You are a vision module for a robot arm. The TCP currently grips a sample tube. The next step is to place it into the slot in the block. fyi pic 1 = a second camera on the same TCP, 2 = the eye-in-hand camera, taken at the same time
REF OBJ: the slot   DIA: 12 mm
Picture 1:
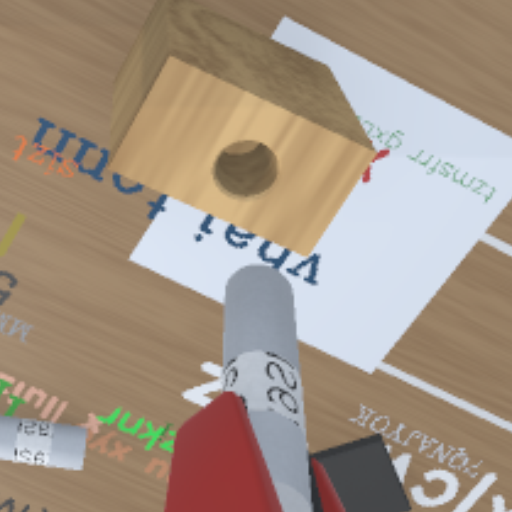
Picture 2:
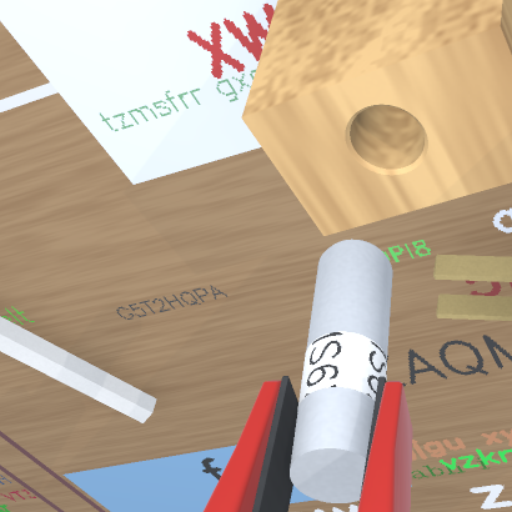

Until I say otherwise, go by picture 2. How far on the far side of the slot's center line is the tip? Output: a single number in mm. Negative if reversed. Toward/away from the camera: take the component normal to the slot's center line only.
-2.9
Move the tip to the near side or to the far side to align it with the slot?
Far side
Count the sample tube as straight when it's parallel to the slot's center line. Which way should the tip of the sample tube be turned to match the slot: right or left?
Right
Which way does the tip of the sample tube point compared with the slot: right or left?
Left
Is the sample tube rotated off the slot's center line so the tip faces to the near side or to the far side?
Far side
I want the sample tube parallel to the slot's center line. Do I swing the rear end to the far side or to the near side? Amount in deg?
Far side, 6°
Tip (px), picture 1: (258, 289)
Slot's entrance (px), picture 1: (247, 170)
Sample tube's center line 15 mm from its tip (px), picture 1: (260, 363)
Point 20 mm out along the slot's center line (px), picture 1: (262, 234)
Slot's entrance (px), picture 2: (386, 141)
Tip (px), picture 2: (355, 266)
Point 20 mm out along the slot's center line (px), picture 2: (370, 229)
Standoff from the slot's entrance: 30.8 mm
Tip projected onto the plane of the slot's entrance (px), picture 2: (382, 124)
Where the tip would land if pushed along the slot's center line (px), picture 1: (235, 181)
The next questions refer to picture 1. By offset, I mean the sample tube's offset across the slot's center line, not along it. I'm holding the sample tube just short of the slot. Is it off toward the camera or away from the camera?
It's off away from the camera.
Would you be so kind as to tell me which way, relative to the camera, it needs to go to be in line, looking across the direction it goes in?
Toward the camera
